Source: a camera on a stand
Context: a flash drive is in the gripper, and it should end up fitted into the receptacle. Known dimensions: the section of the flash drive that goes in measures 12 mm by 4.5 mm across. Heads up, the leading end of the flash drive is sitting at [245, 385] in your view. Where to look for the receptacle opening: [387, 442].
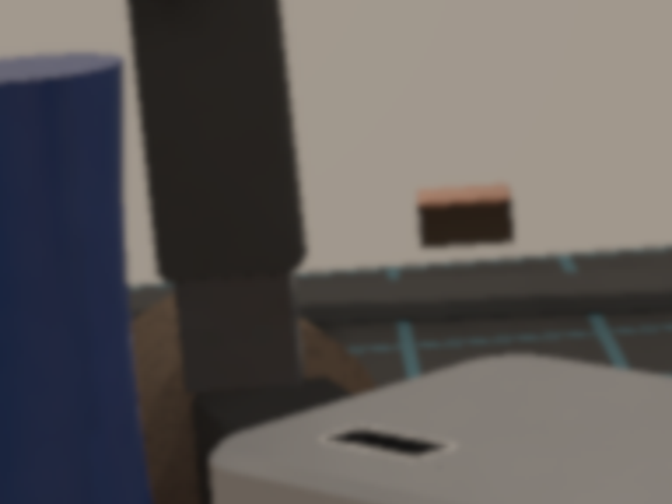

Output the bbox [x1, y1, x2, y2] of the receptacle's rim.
[322, 427, 452, 458]

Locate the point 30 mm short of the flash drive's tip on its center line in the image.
[214, 96]

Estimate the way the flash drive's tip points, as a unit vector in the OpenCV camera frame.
[0.11, 0.99, 0.06]

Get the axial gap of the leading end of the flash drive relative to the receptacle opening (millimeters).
3 mm

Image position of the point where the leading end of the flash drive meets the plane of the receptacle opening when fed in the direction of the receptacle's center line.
[248, 418]

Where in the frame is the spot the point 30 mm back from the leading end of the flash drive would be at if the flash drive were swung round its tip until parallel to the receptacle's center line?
[221, 95]

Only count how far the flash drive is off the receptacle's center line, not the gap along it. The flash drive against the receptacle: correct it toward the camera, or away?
toward the camera

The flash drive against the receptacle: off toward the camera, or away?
away

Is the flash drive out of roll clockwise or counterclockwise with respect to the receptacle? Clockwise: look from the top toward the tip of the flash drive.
Counterclockwise

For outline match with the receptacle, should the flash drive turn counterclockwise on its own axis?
No

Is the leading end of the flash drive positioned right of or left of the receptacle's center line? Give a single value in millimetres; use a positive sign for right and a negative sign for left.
-14
